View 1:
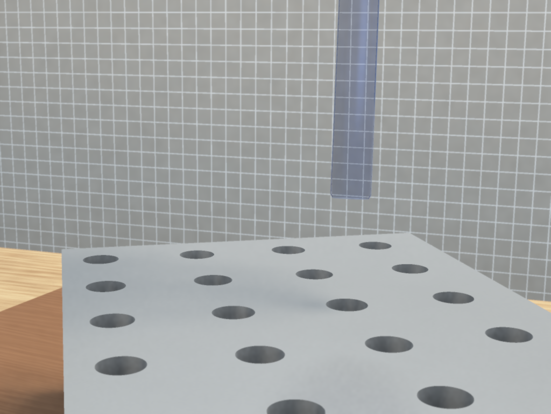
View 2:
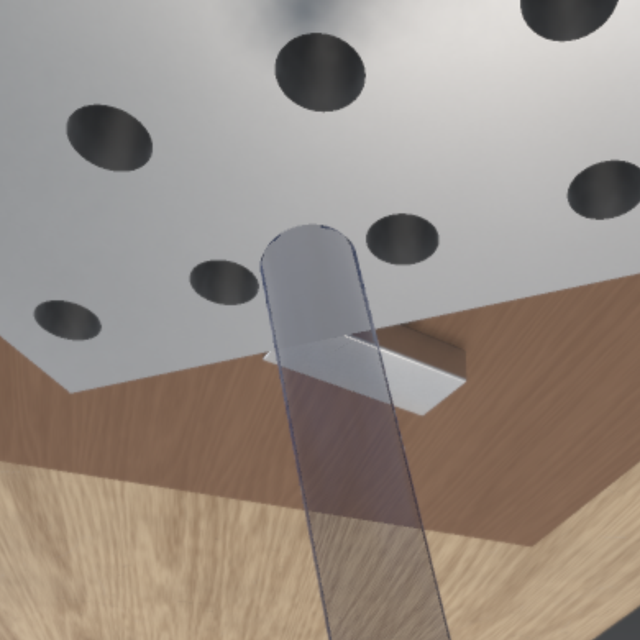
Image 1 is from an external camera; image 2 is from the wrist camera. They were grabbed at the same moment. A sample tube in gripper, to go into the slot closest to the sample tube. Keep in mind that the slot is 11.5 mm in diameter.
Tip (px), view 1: (350, 198)
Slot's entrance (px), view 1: (346, 304)
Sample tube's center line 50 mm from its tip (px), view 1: (358, 12)
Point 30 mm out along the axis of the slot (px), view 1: (349, 197)
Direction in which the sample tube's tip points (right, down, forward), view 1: [-0.05, 1.00, -0.02]
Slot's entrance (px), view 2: (320, 74)
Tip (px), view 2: (307, 255)
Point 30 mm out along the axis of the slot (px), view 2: (306, 257)
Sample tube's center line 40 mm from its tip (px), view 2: (377, 583)
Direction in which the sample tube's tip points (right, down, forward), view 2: [-0.21, -0.88, 0.42]
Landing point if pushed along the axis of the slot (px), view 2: (320, 75)
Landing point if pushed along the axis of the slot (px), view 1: (347, 304)

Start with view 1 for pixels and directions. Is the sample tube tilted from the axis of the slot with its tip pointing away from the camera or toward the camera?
Toward

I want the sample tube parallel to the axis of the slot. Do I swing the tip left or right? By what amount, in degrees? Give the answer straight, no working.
Right, 1°

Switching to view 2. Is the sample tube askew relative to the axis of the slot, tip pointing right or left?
Left

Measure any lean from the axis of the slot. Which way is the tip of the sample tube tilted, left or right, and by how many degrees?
Left, 13 degrees
